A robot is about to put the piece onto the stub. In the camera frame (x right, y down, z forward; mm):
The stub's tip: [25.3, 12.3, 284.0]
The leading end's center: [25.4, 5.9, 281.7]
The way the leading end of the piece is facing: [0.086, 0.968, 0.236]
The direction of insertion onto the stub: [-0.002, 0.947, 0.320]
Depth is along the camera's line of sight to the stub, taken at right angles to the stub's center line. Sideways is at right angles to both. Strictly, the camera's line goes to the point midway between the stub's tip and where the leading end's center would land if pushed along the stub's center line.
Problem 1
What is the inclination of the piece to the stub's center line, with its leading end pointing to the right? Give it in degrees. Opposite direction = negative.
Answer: 6
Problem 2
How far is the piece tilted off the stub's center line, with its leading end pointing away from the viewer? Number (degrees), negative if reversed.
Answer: -4
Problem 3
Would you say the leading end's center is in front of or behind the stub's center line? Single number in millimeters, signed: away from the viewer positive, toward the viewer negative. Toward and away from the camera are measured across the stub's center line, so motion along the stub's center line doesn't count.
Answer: -0.1
